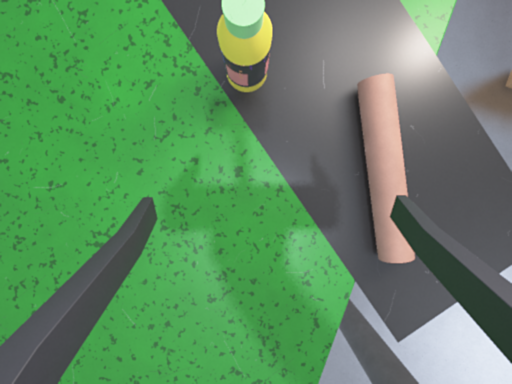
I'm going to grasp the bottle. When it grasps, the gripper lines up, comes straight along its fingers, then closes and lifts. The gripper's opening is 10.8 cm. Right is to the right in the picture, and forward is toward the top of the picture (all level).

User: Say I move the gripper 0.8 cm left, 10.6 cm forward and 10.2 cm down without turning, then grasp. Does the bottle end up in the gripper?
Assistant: No.
